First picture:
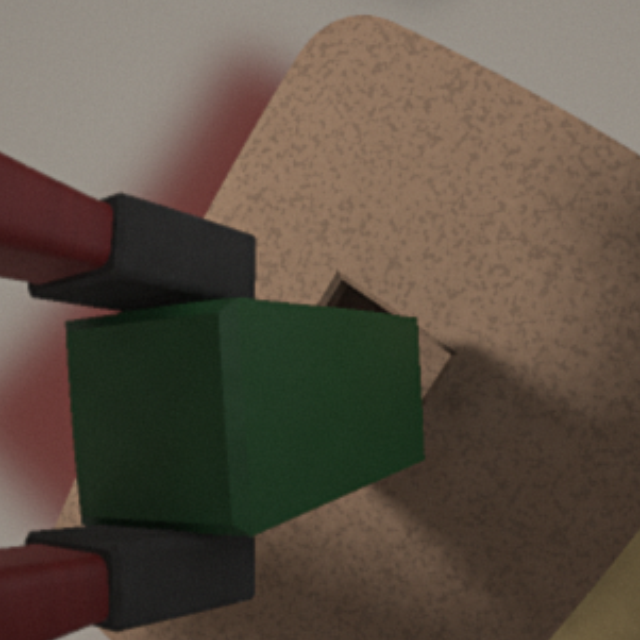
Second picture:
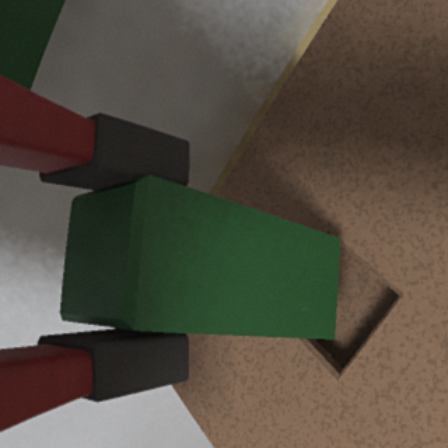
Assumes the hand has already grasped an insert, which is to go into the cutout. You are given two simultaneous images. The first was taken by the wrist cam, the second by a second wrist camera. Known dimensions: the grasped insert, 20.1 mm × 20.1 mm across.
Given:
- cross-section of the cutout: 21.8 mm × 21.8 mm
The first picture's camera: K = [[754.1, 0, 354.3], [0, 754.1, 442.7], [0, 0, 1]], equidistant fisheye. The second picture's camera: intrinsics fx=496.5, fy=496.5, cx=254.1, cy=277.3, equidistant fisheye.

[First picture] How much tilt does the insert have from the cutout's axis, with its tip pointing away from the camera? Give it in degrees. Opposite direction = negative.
0

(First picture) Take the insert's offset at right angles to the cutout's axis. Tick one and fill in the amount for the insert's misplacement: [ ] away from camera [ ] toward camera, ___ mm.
Toward camera, 3.4 mm

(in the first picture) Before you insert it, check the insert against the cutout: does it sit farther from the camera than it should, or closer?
Closer

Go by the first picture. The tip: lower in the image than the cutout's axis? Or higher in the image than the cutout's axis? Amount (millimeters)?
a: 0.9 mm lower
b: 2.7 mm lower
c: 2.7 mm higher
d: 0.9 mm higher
b

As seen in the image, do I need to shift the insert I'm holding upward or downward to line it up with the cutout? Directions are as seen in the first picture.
upward

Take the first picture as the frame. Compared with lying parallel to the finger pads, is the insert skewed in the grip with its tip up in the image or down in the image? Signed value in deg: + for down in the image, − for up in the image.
-7
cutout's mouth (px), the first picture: (356, 373)
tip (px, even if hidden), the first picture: (358, 391)
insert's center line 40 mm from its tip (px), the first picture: (203, 413)
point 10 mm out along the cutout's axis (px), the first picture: (330, 375)
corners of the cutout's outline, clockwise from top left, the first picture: (339, 278), (449, 355), (374, 469), (273, 390)
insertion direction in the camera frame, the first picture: [0.39, -0.12, 0.91]
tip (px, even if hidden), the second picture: (300, 288)
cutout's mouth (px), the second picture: (333, 303)
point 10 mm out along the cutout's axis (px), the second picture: (307, 300)
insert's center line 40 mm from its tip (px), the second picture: (147, 262)
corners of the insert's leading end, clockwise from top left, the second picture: (270, 249), (338, 245), (333, 333), (265, 328)
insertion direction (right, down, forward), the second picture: [0.65, 0.12, 0.75]
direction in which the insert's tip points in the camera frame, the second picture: [0.65, 0.12, 0.75]
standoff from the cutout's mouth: 7.9 mm
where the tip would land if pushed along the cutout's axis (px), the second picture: (320, 292)
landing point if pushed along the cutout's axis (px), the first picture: (378, 388)

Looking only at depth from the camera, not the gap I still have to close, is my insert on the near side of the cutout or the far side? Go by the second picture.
It's on the far side.

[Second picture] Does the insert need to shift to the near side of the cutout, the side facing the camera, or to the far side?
near
